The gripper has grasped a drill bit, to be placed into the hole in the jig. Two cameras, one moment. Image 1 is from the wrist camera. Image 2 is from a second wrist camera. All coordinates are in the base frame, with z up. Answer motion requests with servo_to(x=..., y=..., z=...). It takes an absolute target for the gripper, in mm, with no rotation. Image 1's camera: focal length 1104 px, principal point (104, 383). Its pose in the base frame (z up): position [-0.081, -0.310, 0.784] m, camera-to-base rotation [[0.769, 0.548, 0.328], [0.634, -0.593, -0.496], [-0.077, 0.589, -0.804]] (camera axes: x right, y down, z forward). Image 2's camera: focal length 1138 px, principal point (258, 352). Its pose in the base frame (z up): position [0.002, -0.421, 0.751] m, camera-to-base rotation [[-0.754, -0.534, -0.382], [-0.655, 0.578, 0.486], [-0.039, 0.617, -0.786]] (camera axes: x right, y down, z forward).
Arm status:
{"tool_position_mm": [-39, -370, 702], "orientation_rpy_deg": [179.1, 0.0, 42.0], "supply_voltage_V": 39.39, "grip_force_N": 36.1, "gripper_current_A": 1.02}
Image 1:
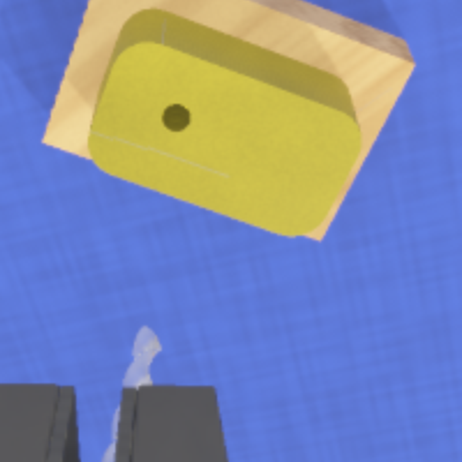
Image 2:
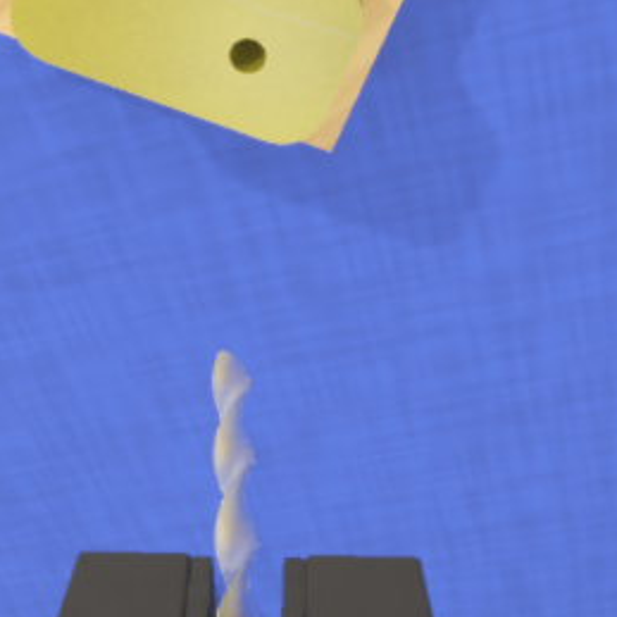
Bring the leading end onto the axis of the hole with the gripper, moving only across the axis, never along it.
servo_to(x=-38, y=-369, z=702)
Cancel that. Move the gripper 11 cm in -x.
servo_to(x=-149, y=-370, z=702)
